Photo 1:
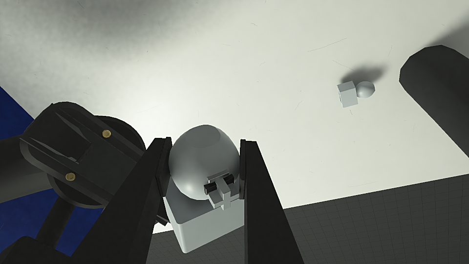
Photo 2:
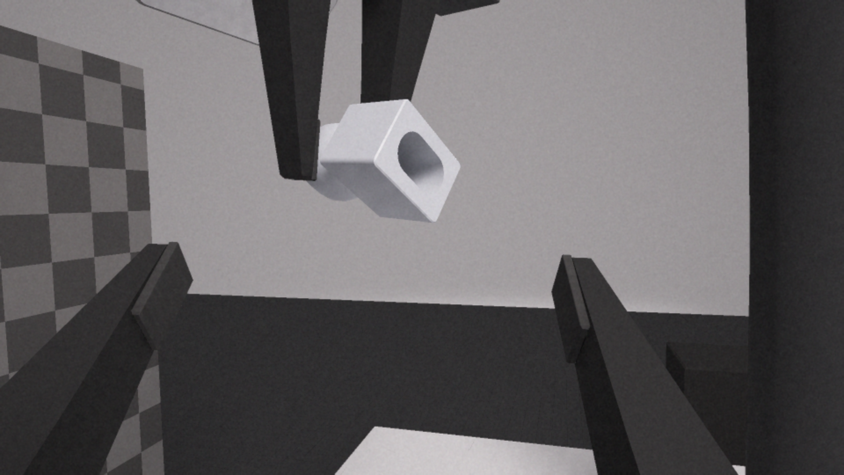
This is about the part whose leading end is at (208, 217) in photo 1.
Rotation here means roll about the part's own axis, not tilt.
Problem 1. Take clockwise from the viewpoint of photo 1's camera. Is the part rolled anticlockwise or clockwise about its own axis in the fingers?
Anticlockwise
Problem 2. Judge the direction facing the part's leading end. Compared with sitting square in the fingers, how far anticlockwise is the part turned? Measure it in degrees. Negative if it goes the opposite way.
-30
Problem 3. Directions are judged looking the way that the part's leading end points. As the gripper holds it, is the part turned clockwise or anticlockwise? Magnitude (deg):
30° anticlockwise
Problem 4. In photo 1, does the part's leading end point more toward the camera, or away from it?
Away
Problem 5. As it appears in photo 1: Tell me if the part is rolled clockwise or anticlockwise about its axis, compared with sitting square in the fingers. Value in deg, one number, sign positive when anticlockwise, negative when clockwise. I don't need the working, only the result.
30
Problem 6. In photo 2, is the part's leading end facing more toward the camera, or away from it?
Toward
